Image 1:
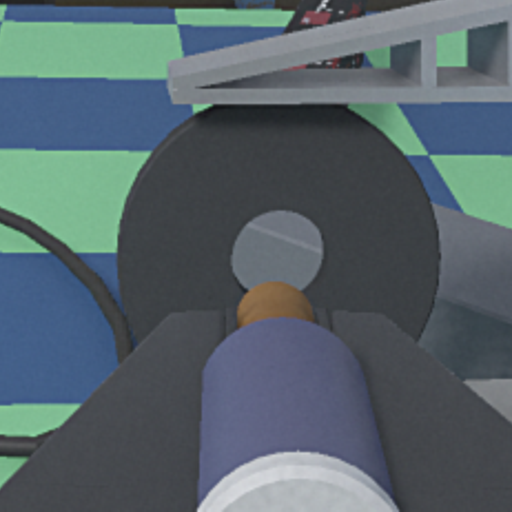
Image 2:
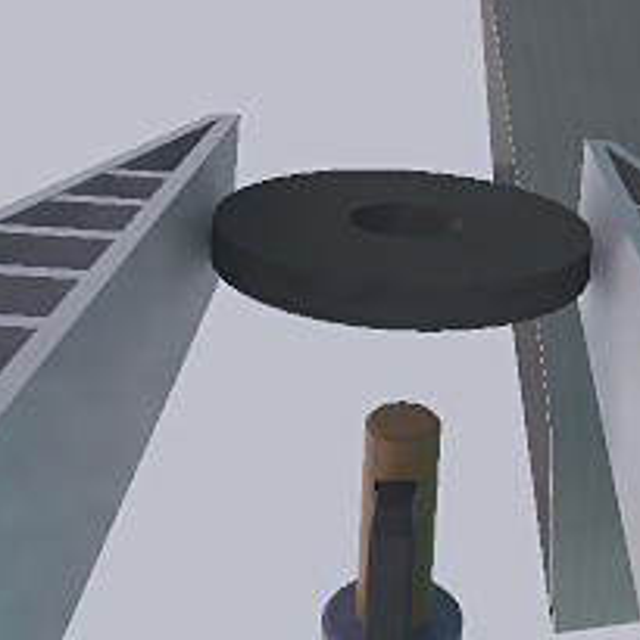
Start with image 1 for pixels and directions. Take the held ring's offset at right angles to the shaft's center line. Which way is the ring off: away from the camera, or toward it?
toward
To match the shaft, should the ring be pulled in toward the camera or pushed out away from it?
Pushed out
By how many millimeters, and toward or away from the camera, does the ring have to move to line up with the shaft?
1 mm away from the camera.
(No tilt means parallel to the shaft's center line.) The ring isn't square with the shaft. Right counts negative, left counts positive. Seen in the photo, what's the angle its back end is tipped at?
5°
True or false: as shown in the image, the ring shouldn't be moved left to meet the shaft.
False
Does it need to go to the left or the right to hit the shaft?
left
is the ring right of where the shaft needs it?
yes
